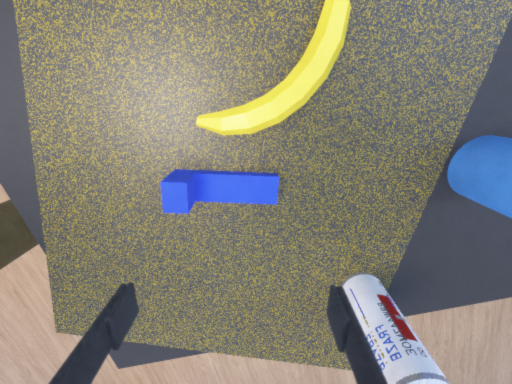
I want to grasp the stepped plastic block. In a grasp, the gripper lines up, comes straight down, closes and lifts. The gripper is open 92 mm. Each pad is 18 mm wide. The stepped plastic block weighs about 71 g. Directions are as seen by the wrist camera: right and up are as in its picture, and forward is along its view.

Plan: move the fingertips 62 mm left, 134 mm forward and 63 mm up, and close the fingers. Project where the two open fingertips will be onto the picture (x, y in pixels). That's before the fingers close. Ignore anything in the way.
(138, 180) and (229, 181)

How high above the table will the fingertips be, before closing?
29 mm

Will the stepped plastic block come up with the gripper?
Yes
